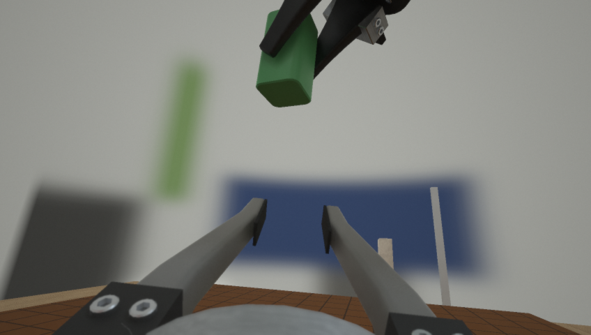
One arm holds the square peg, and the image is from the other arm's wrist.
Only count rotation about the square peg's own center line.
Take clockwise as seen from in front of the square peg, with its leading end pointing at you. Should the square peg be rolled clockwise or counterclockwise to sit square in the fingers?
counterclockwise
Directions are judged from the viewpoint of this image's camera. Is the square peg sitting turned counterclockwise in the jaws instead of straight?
no
